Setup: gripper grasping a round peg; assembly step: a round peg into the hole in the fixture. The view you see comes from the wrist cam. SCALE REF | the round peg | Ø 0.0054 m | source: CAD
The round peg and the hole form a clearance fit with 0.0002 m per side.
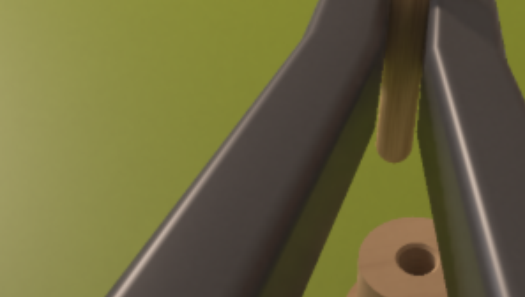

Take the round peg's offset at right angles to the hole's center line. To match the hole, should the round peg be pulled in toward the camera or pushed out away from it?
Pulled in
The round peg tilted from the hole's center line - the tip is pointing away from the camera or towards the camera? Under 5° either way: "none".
none
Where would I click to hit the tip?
[392, 158]
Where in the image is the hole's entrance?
[417, 259]
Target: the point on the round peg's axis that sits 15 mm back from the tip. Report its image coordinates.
[401, 76]
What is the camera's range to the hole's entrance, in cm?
15.4 cm
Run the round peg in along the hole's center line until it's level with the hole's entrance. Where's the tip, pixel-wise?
[387, 237]
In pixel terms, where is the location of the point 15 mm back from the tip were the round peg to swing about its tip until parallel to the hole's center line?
[398, 75]
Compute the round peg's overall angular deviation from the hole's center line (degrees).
2
